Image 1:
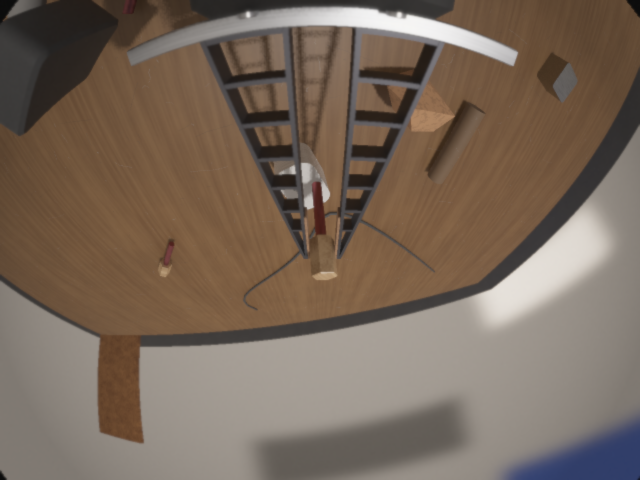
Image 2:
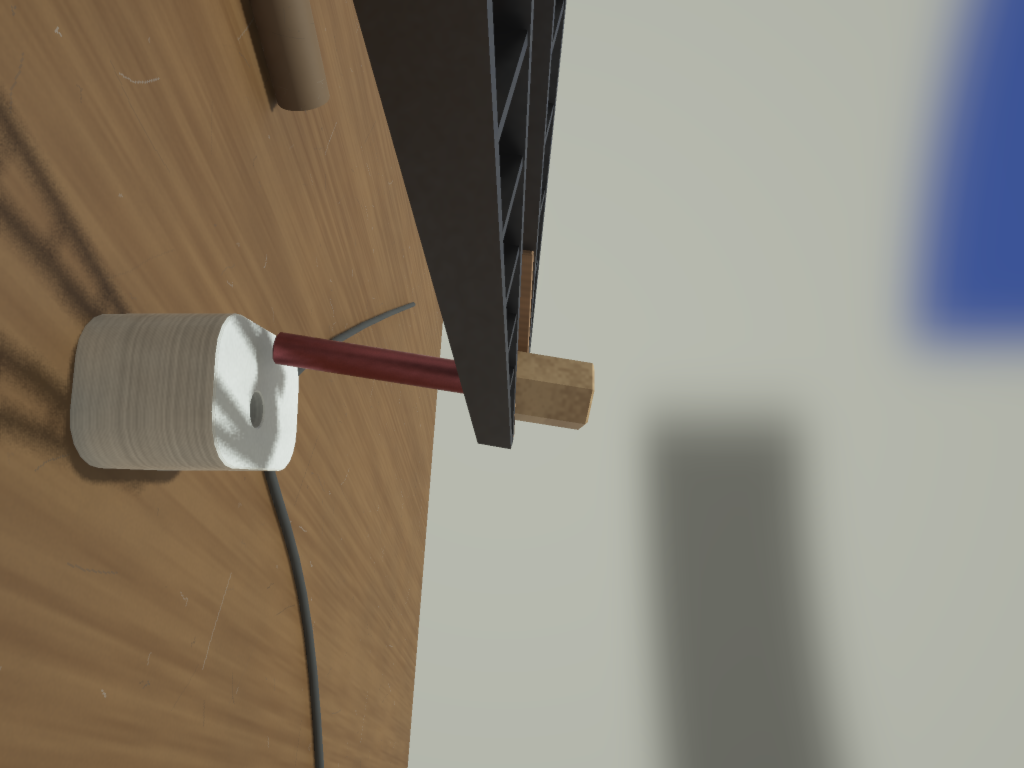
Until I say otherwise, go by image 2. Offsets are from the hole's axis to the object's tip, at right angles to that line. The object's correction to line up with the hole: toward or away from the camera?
Toward
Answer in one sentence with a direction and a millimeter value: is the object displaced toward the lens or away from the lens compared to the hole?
It is displaced 3 mm away from the lens.
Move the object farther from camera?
No
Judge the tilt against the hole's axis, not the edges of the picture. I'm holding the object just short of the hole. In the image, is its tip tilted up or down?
Up
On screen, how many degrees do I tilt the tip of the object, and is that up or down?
9.2°, down
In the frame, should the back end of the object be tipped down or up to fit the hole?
up
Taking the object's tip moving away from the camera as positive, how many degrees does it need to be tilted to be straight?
4.4°
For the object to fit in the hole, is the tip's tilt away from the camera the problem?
No
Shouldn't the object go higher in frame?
No
